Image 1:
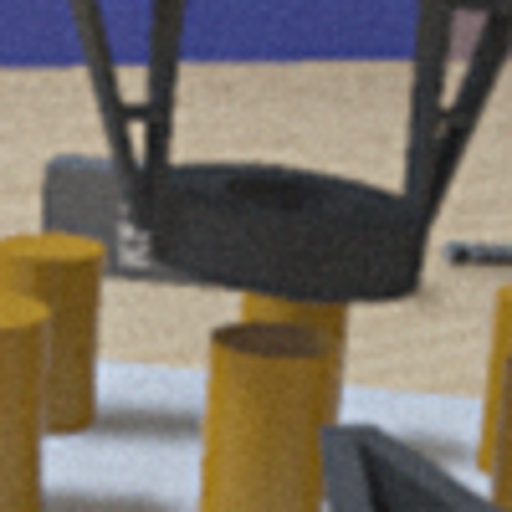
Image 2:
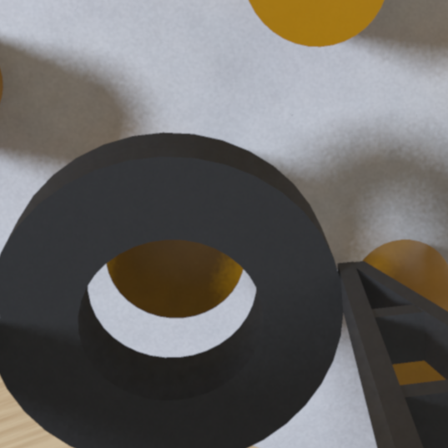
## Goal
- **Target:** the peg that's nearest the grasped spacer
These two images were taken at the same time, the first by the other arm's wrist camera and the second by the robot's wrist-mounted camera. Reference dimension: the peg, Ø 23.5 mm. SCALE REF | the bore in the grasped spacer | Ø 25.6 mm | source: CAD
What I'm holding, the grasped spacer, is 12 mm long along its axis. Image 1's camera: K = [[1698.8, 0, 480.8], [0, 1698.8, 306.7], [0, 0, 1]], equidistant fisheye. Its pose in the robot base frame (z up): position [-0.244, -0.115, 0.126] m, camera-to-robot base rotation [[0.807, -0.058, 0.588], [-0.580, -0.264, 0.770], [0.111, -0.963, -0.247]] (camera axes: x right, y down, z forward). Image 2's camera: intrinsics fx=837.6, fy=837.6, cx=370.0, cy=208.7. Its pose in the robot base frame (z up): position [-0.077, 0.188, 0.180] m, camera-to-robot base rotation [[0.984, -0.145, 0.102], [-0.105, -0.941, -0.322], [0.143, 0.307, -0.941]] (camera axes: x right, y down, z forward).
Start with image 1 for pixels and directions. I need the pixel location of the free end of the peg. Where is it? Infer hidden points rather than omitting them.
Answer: x=274, y=339

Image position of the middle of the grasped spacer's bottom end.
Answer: x=283, y=262

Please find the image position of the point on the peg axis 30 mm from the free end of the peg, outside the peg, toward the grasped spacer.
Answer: x=288, y=174

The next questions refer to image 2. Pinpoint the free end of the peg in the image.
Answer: x=175, y=256

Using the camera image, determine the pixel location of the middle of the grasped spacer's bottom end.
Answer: x=174, y=285

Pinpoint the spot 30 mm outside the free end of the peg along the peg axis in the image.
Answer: x=159, y=334

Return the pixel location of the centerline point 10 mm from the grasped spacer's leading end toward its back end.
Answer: x=172, y=314

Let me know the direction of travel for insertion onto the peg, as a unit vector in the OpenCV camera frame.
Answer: [-0.14, -0.31, 0.94]

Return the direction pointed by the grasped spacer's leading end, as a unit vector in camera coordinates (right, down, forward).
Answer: [-0.20, -0.35, 0.92]

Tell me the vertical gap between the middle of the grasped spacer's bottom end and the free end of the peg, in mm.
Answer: 14.0

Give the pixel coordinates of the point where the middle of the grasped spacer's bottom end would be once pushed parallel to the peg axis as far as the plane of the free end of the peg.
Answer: x=180, y=253

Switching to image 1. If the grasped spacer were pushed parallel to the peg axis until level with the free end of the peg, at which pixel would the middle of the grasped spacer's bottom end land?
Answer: x=277, y=338

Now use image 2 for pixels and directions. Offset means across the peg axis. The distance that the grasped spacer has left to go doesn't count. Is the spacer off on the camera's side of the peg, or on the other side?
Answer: the camera's side

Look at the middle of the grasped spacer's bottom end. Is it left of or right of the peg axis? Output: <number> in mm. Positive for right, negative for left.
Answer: 0.6

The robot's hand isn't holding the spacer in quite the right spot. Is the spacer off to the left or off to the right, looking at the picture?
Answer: It's off to the right.

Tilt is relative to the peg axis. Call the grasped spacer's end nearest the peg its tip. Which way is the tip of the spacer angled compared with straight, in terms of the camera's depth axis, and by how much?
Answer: Toward the camera, 2°

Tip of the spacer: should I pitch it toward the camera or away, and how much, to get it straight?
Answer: Away, 2°

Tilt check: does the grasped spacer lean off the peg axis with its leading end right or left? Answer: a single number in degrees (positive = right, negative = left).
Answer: -4

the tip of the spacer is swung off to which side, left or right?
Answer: left
